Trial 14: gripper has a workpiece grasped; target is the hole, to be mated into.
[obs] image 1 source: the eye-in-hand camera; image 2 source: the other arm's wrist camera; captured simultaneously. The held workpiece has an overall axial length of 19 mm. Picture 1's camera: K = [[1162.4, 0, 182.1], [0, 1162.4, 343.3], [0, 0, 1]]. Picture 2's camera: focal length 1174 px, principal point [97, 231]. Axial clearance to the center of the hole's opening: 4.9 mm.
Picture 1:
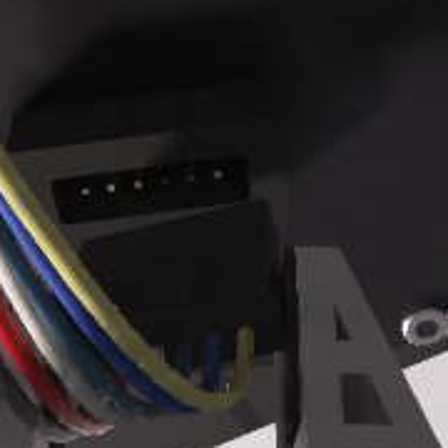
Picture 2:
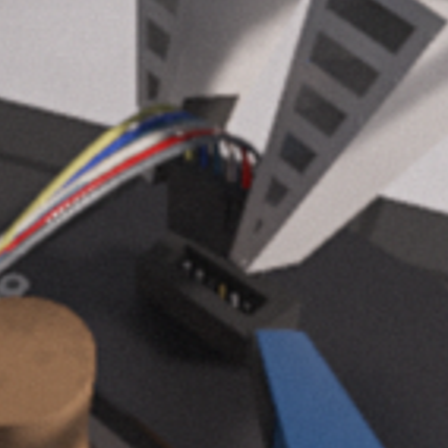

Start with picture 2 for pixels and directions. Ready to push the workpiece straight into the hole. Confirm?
No. Tilt the workpiece's back end 4° away from the camera, pivoting on its leading end. Roll it 9° clockwise, as seen from its back end. Shift the workpiece 4.3 mm towards the camera. Then guide it straight in.
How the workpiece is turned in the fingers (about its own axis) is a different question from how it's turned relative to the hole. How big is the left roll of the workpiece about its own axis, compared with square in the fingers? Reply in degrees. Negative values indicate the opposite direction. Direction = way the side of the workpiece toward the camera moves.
-18
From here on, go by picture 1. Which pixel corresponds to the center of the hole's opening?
[151, 190]
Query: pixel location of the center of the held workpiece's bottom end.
[179, 238]
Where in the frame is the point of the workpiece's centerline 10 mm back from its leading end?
[175, 292]
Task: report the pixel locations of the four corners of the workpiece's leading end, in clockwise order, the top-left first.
[80, 239], [266, 195], [279, 237], [97, 278]
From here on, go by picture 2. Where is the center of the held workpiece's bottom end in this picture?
[219, 244]
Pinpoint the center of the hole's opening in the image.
[216, 278]
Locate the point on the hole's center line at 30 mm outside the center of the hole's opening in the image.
[223, 158]
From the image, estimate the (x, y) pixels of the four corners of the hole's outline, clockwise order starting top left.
[163, 258], [185, 242], [271, 299], [249, 317]
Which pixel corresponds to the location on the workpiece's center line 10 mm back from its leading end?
[222, 209]
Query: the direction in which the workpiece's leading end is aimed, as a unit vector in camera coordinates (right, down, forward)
[0.02, 0.66, 0.75]
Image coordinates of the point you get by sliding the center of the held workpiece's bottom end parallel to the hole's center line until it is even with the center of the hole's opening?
[218, 262]
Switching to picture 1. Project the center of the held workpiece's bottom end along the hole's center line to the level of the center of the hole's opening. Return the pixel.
[178, 213]
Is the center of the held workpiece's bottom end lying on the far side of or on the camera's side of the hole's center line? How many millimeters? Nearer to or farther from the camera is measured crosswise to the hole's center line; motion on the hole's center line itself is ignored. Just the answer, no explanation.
3.1 mm to the far side
